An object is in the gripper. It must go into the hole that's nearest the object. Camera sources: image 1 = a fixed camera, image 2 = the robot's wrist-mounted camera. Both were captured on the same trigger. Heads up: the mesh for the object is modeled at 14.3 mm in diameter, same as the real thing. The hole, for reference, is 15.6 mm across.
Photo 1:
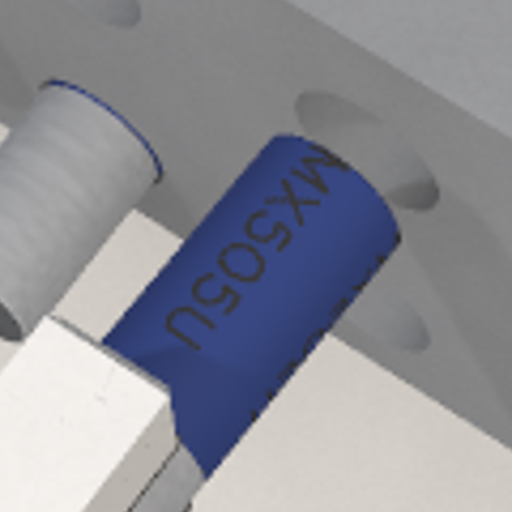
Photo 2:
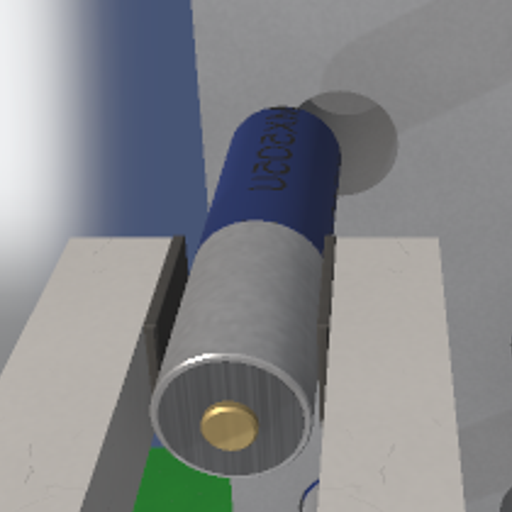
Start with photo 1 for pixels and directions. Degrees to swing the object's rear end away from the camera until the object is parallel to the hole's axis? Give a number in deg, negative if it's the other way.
1

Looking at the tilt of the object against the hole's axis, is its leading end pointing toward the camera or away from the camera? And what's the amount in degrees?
Away, 1°

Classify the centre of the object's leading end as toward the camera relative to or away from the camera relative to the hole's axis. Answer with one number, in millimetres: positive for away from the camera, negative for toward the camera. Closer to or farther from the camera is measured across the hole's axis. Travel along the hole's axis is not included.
-7.0

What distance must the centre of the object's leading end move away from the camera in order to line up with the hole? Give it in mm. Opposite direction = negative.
7.0

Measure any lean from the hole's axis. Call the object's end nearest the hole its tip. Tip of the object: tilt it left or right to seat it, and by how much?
Left by 2°
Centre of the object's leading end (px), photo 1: (336, 190)
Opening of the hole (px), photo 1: (366, 151)
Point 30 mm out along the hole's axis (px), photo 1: (169, 411)
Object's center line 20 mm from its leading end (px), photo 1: (194, 362)
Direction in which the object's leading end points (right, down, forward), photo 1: [0.60, -0.76, 0.24]
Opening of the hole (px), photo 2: (340, 144)
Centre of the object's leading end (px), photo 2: (285, 155)
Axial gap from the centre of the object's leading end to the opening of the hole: 7.3 mm
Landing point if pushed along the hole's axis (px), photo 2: (289, 132)
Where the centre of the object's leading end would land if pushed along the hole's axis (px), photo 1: (384, 127)
